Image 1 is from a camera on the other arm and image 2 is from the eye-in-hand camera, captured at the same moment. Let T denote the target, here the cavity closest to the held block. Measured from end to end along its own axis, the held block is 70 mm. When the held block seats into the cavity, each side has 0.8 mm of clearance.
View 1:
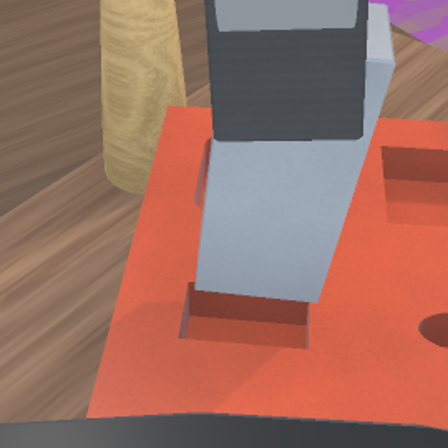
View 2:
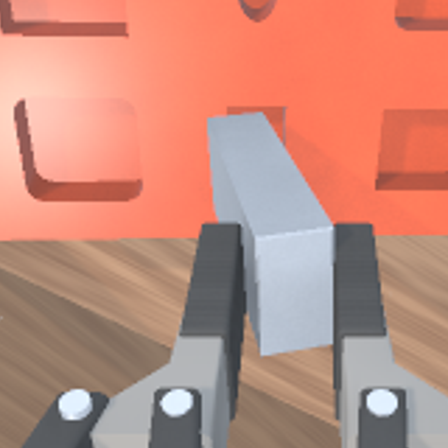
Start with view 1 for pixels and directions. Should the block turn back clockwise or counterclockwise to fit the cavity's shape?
clockwise
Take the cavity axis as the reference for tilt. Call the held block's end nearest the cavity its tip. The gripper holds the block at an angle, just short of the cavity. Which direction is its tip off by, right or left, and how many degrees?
Left, 6 degrees
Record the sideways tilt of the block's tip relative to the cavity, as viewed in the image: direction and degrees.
Left, 6°
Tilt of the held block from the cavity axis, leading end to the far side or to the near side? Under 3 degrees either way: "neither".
Far side
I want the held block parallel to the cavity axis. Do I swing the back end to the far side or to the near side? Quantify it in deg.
9 degrees to the far side
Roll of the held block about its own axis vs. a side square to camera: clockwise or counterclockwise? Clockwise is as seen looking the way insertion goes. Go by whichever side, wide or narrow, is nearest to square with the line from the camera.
Counterclockwise
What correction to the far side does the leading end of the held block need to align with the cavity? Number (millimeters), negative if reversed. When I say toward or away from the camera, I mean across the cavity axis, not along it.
-5
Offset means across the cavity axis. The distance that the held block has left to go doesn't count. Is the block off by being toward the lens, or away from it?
Away from the lens, 5 mm.
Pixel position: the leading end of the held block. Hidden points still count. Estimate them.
(256, 268)
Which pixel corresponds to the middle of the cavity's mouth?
(245, 314)
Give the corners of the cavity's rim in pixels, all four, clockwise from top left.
(188, 281), (309, 291), (308, 349), (178, 338)
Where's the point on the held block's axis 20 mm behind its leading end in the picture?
(268, 213)
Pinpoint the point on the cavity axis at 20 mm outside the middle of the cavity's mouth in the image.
(247, 250)
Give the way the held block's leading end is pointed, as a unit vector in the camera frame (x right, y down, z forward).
[-0.08, 0.70, 0.71]
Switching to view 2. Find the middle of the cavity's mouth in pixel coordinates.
(256, 151)
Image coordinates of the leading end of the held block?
(237, 160)
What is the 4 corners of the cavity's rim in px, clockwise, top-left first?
(226, 105), (286, 106), (283, 193), (227, 193)
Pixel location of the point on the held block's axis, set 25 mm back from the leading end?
(254, 197)
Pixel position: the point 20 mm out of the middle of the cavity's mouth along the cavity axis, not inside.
(258, 186)
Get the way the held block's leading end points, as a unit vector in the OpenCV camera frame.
[-0.25, -0.41, 0.88]
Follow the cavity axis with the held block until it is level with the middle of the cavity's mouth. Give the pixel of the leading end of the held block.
(237, 145)
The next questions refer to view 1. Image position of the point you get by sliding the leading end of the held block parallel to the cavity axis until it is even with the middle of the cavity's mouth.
(255, 296)
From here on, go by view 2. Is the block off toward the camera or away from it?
toward
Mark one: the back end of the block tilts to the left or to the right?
right
